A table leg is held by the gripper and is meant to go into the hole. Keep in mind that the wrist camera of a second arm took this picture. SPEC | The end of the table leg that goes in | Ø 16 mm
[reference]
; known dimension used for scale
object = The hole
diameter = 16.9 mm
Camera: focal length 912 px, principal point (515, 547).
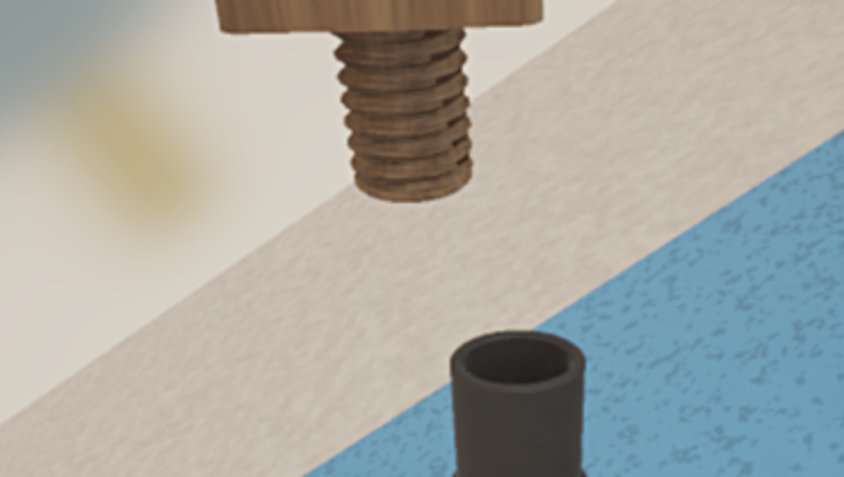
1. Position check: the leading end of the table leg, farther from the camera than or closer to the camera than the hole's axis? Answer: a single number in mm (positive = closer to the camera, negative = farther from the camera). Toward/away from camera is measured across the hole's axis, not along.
7.6
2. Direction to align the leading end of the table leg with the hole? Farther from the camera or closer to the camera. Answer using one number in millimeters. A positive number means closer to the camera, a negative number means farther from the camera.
-7.6
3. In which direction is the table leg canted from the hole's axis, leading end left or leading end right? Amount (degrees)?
right, 1°
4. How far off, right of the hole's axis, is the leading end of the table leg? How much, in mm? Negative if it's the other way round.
-13.5
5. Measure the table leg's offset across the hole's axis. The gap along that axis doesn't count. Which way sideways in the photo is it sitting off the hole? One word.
left
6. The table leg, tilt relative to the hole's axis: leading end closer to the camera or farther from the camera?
farther
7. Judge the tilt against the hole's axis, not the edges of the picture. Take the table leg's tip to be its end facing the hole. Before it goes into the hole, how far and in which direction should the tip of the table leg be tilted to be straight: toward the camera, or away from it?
7° toward the camera
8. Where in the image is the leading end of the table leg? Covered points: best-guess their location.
(413, 178)
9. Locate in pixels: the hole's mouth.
(517, 357)
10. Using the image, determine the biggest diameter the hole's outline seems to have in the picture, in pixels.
107 px
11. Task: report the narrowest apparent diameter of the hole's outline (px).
48 px
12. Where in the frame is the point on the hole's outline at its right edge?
(571, 355)
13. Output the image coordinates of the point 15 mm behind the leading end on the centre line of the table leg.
(400, 52)
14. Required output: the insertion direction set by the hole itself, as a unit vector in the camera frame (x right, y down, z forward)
[0.01, 0.79, 0.61]
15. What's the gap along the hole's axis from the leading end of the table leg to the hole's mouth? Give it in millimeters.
29.5 mm
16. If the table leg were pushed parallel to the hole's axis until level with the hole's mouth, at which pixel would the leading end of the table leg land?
(430, 383)
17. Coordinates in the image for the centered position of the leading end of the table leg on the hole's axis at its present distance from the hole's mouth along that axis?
(514, 159)
